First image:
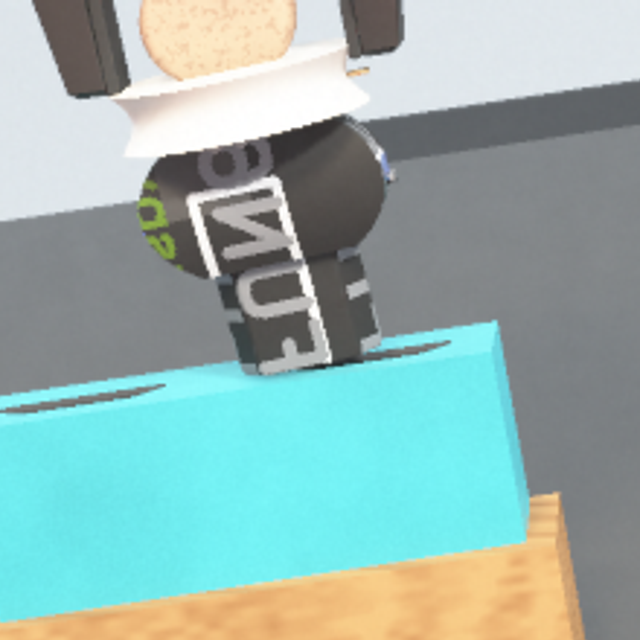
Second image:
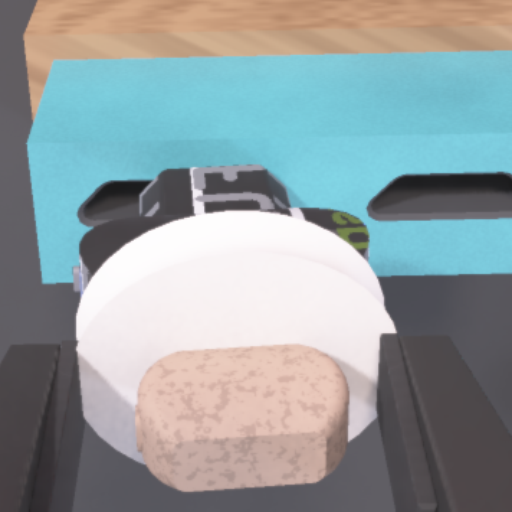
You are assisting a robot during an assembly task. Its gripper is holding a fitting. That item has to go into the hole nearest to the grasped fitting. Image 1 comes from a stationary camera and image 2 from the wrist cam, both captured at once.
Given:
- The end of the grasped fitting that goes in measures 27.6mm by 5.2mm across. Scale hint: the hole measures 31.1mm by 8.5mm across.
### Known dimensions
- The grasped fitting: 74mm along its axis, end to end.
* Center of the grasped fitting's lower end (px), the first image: (312, 362)
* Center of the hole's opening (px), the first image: (367, 357)
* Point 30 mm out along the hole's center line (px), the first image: (337, 201)
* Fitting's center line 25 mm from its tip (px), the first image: (277, 234)
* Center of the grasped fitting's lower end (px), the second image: (212, 178)
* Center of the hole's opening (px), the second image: (162, 202)
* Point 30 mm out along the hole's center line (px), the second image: (154, 298)
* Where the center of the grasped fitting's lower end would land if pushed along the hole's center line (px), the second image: (212, 173)
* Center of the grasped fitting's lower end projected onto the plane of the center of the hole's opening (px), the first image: (314, 371)
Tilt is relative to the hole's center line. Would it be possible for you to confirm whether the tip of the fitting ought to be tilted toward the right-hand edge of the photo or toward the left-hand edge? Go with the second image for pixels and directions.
It ought to be tilted toward the right-hand edge.
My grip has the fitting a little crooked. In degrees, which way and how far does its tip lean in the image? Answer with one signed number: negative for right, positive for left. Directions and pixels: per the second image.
4°
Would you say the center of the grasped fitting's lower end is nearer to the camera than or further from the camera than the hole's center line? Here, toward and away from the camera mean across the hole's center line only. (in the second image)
Nearer
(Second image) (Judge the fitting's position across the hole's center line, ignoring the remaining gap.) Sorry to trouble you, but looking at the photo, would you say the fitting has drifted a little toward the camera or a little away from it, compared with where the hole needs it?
toward
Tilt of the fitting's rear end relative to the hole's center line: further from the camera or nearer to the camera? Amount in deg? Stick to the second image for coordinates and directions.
2 degrees nearer
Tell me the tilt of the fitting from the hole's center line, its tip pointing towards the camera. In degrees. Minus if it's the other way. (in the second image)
-2
